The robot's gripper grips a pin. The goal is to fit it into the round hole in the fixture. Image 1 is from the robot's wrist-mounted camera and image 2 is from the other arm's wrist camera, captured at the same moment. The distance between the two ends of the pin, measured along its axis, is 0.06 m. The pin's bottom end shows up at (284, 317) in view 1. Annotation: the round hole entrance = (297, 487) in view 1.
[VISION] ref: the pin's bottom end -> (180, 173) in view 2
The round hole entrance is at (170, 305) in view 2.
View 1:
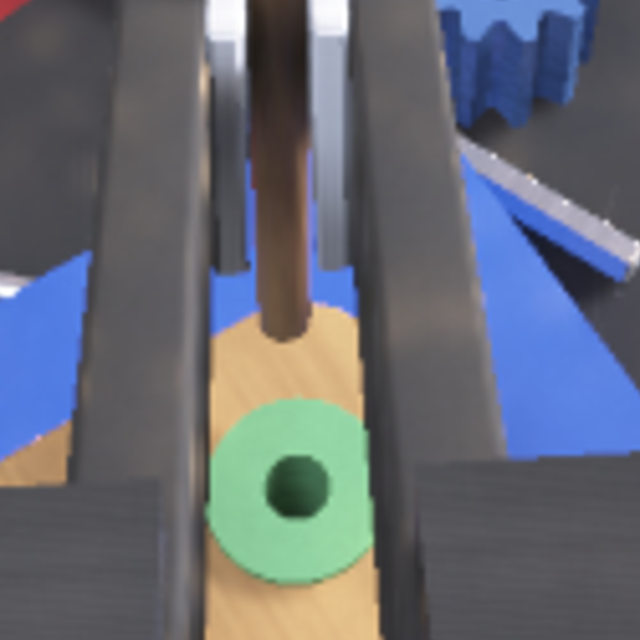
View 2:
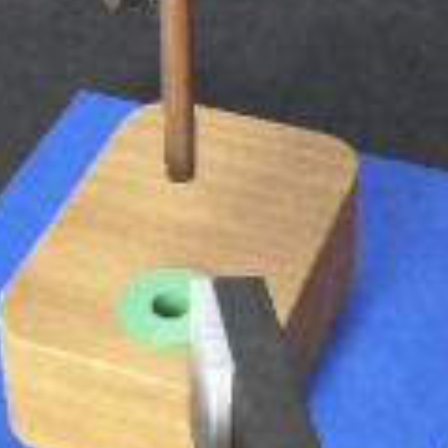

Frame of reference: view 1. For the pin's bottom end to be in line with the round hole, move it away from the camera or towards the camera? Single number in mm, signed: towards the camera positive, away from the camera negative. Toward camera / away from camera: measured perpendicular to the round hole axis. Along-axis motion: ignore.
3.0
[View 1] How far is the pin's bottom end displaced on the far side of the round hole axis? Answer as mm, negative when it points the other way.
3.0
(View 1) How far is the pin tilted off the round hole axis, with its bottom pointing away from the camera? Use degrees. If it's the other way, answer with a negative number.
0.0
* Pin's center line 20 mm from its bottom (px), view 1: (281, 204)
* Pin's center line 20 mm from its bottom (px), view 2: (177, 66)
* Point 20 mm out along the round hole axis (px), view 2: (166, 212)
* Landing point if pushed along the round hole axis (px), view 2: (185, 312)
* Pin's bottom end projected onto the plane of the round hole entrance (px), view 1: (288, 457)
